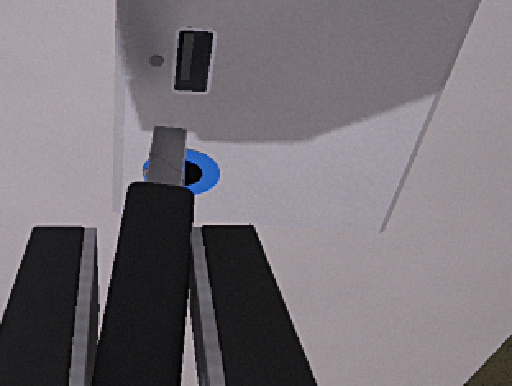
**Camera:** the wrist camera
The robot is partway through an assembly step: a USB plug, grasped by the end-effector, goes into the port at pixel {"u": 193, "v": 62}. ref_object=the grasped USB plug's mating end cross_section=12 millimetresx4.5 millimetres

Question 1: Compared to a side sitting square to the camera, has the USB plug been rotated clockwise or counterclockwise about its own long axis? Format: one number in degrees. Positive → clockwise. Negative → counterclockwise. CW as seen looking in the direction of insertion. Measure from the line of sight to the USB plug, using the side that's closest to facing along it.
-4.5

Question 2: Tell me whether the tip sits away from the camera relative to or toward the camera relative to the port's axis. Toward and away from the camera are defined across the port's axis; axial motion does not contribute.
Away

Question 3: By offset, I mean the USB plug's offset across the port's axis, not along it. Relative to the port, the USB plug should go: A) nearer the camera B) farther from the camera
A

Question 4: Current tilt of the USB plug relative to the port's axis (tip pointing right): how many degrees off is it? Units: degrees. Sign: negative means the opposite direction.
+4.9

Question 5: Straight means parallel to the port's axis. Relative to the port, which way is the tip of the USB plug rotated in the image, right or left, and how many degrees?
Right, 4.9 degrees

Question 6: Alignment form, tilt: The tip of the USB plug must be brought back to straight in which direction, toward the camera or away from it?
The tip must be brought back 6.8° toward the camera.

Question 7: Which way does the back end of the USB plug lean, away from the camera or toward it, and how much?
Toward the camera, 6.8 degrees.
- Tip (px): (169, 157)
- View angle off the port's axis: 45.4°

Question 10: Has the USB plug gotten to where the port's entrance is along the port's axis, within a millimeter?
No
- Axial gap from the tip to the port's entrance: 10.4 mm
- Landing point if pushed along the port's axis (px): (170, 101)
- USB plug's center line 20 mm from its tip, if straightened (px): (168, 293)
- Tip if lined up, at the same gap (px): (194, 118)
